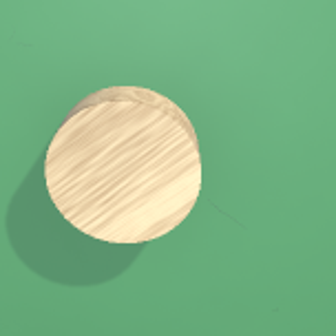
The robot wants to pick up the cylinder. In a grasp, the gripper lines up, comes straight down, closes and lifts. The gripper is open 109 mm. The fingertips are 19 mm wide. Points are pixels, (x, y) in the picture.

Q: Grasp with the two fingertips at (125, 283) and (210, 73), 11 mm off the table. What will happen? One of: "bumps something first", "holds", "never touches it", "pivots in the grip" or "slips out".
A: holds
